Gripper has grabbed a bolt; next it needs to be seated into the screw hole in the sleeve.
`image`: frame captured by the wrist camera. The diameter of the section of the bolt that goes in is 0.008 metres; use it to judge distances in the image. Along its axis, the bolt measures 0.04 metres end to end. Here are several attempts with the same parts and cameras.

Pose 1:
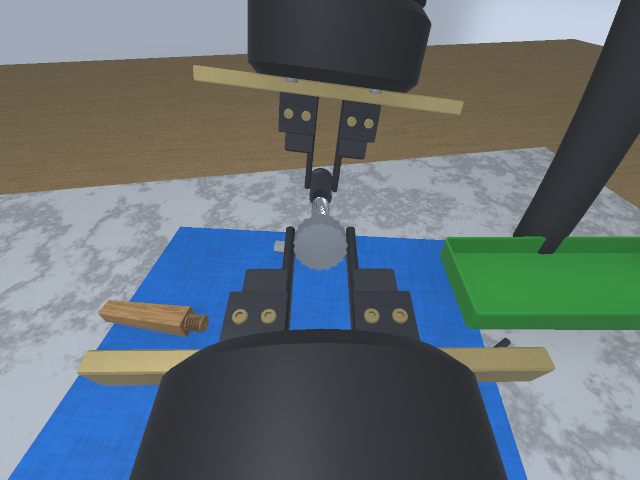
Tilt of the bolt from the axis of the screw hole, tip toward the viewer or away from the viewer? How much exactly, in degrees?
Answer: 0°
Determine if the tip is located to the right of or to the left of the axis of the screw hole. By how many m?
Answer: 0.0000 m
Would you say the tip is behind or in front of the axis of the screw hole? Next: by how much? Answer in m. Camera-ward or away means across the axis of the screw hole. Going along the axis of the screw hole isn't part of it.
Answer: 0.0000 m
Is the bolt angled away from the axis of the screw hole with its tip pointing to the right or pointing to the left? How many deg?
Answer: 0°

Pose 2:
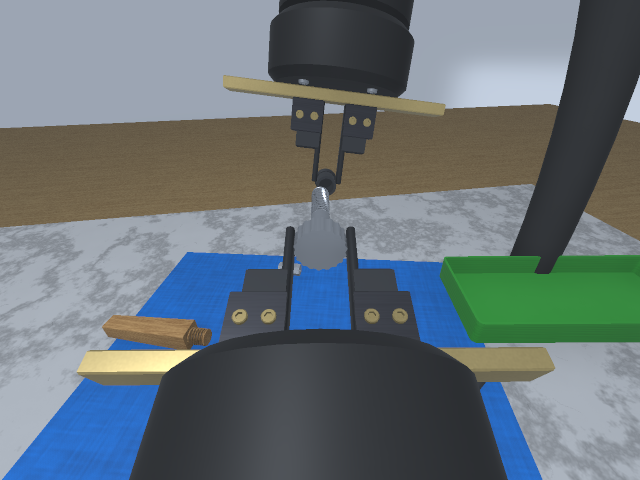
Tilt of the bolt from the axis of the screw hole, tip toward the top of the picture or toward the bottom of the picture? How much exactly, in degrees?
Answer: Up, 20°
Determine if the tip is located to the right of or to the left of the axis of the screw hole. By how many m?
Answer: Left, 0.0033 m
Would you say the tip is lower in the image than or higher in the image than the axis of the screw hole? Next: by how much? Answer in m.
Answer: Higher, 0.0013 m
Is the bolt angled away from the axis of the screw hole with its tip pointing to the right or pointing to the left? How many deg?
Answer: 0°

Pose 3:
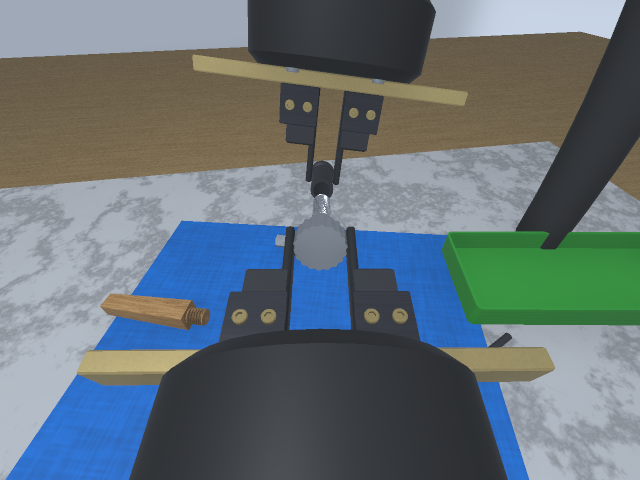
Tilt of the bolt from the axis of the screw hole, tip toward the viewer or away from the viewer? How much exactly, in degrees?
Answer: Toward, 2°
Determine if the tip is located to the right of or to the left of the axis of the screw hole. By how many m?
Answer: Right, 0.0001 m
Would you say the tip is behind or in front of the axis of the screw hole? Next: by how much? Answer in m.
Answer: Behind, 0.0019 m
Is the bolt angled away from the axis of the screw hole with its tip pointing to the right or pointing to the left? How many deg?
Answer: Right, 1°
